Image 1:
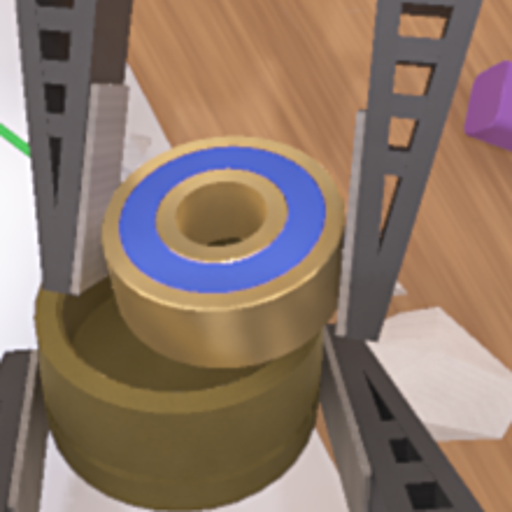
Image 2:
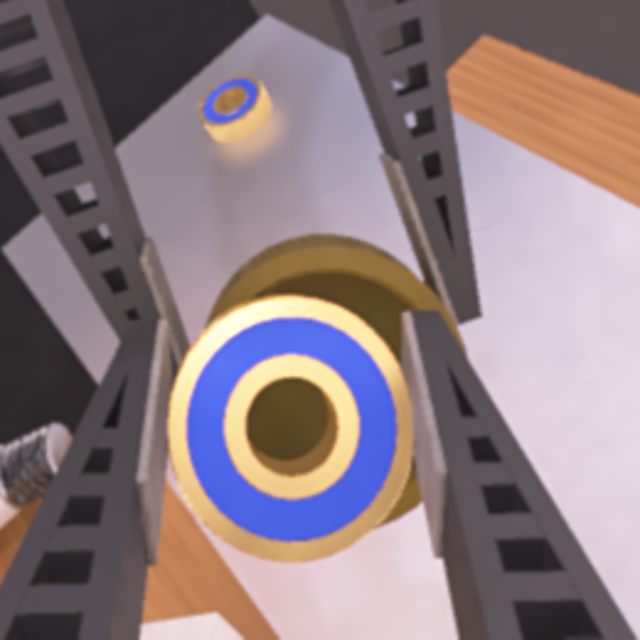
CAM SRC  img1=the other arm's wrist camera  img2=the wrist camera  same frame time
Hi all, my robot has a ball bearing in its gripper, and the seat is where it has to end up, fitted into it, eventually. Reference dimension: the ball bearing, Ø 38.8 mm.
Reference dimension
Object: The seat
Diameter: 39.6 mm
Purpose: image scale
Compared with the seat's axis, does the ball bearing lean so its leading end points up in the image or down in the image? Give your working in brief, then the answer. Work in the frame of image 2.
Leading end at [285, 413]
10 mm back along its center line: [290, 422]
If it were straight, that would be at [285, 432]
The difference has a component of 9.2 px up in the image
At about 6.54 px/mm, that's 9.2 / 6.54 = 1.4 mm
Its back end leans asin(1.4 / 10) = 8° that way, so its leading end points down in the image
Answer: down

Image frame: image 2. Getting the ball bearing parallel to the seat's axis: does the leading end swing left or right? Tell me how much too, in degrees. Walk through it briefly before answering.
Leading end at [285, 413]
10 mm back along its center line: [290, 422]
If it were straight, that would be at [285, 432]
The difference has a component of 4.7 px right
At about 6.33 px/mm, that's 4.7 / 6.33 = 0.7 mm
Its back end leans asin(0.7 / 10) = 4° that way, so its leading end points left
Answer: 4° right

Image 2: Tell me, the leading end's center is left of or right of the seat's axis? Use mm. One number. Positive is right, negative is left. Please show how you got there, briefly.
Leading end at [285, 413], seat at [331, 388]
Gap along the axis ≈ 5.2 mm
Pushed straight in, it lands at [284, 405]
Its miss has a component of 47.0 px left
Scale that way ≈ 5.75 px/mm
Offset = 47.0 / 5.75 = 8.2 mm
Answer: -8.2

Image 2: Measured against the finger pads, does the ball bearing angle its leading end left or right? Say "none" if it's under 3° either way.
left

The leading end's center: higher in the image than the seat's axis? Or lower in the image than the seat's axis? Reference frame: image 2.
lower

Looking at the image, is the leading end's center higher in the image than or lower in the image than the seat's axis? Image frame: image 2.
lower
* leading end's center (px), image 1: [229, 269]
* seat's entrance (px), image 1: [178, 296]
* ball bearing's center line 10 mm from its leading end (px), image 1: [223, 226]
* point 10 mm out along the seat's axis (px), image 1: [177, 249]
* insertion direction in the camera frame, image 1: [0.02, 0.88, 0.47]
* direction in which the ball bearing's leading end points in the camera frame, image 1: [0.13, 0.82, 0.56]
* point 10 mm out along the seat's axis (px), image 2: [335, 404]
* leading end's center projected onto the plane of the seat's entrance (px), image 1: [229, 293]
